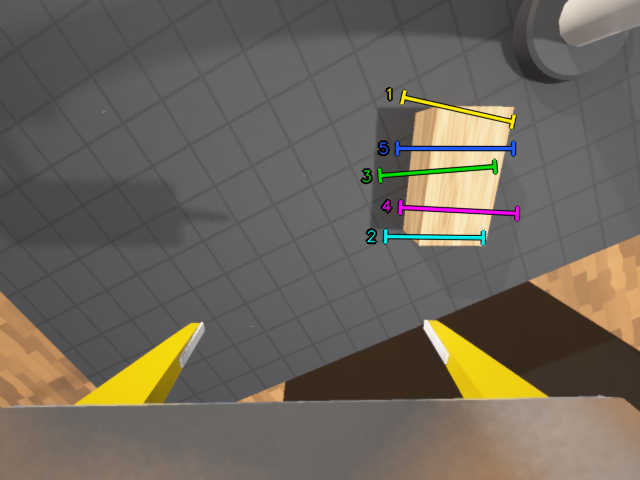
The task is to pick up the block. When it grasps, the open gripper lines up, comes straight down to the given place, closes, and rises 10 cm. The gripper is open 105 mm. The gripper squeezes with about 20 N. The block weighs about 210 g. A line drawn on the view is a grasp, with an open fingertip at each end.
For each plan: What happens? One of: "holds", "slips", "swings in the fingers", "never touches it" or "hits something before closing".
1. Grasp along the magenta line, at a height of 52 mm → never touches it
